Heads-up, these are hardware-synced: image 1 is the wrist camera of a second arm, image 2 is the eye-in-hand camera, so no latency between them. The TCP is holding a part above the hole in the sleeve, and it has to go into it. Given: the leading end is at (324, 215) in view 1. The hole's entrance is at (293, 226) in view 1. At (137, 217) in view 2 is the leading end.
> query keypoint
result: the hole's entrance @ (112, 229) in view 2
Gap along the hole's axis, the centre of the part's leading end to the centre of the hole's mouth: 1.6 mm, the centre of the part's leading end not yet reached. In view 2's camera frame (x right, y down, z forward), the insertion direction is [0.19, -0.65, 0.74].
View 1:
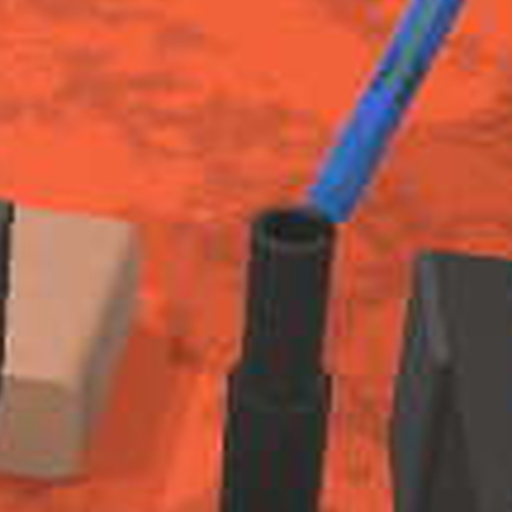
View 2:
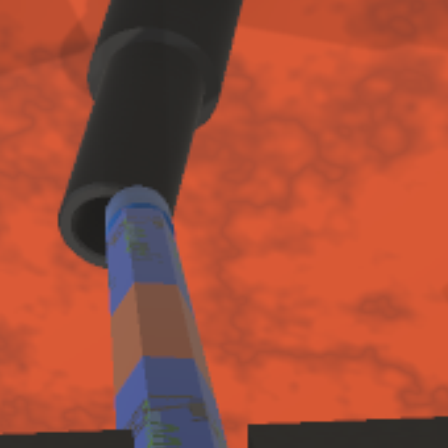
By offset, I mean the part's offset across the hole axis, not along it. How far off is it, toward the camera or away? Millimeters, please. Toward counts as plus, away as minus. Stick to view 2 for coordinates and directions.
+4.1 mm
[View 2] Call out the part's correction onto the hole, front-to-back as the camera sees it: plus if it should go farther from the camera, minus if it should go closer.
+4.1 mm
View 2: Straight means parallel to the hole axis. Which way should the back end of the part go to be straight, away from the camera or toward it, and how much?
Away from the camera, 32 degrees.
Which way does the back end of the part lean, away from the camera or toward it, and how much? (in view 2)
Toward the camera, 32 degrees.
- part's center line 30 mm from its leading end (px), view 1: (419, 36)
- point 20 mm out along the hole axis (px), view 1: (303, 109)
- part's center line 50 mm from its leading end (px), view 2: (150, 301)
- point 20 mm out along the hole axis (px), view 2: (79, 343)
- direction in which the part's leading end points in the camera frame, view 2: [0.00, -0.20, 0.98]
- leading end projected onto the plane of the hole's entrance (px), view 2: (139, 208)
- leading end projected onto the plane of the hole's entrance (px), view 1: (323, 224)
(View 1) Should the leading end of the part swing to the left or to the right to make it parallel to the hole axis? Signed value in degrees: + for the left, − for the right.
-22
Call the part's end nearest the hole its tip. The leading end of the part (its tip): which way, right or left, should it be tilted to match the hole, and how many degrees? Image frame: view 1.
Right, 22°
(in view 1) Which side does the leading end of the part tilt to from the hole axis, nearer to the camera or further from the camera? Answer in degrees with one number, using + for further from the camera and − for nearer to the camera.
-23
